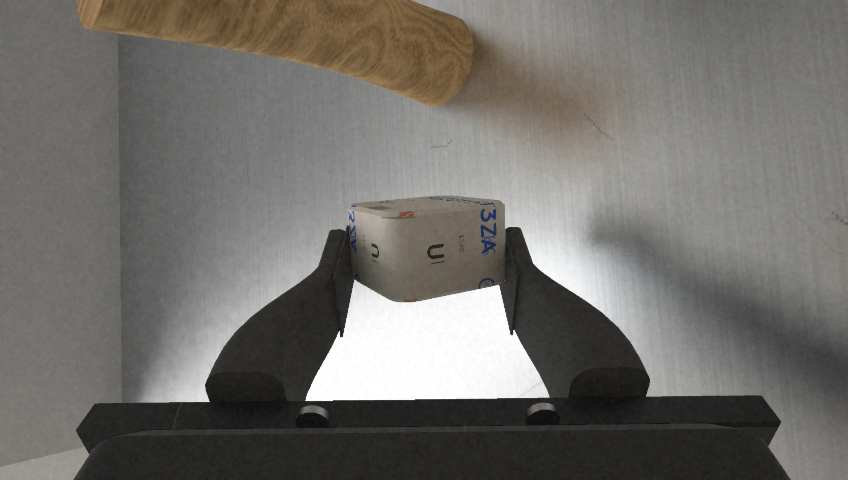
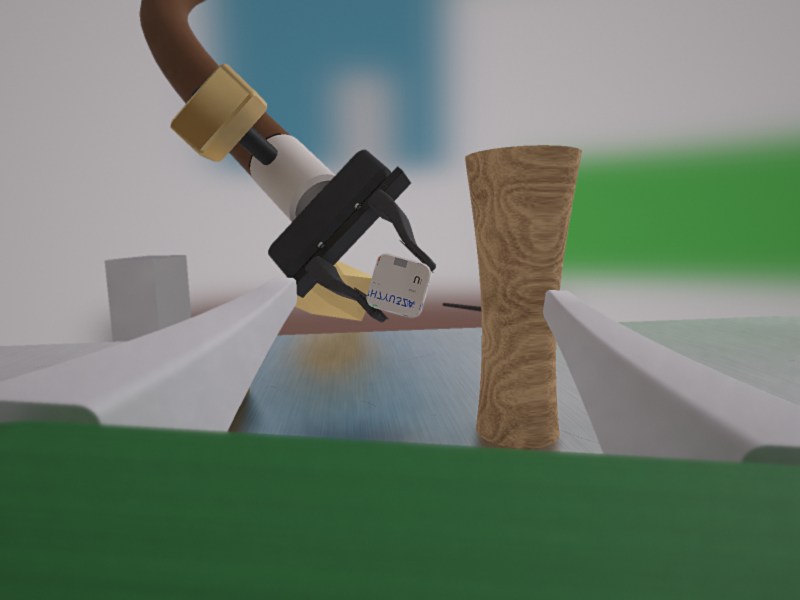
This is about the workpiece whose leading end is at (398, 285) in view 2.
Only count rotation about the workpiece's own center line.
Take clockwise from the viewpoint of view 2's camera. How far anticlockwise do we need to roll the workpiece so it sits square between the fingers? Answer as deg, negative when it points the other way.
-28
